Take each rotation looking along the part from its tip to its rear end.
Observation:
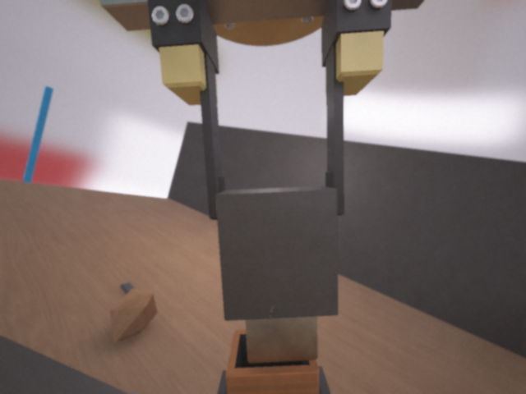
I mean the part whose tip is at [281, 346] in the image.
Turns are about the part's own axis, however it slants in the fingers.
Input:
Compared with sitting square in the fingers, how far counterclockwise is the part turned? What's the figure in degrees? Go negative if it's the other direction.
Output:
-3
